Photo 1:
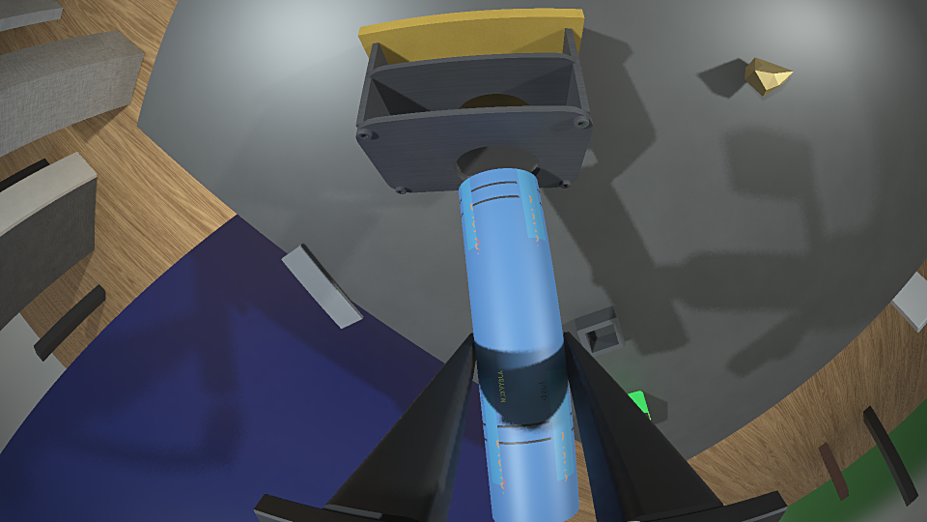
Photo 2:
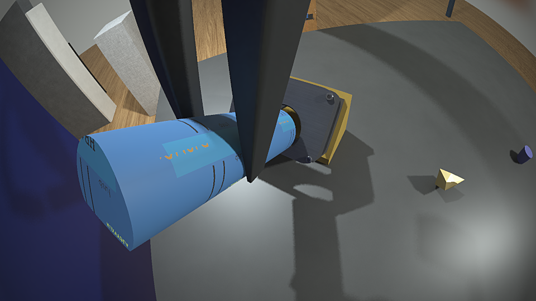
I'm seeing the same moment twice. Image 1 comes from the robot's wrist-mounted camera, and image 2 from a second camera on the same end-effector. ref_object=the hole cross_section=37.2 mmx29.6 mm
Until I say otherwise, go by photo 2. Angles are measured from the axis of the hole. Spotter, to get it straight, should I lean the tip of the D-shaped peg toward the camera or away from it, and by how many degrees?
Toward the camera, 6°
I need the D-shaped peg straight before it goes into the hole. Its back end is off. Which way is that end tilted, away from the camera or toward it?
Toward the camera.
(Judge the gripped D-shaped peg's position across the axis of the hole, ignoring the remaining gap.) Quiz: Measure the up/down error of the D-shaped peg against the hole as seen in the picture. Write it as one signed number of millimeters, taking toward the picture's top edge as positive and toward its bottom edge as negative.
-2.0 mm
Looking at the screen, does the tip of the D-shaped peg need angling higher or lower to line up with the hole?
Lower
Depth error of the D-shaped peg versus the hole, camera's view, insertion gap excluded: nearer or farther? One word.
farther
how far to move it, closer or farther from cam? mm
closer, 1.0 mm
